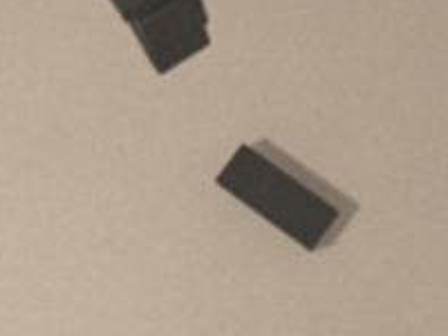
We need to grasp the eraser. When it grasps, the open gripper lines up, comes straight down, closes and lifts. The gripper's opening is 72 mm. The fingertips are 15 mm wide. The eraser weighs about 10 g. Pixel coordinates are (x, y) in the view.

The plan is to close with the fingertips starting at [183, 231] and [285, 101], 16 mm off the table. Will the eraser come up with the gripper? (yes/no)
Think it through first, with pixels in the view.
Way in: clear.
Between the pads: nothing. They close 5 mm short of it.
Answer: no
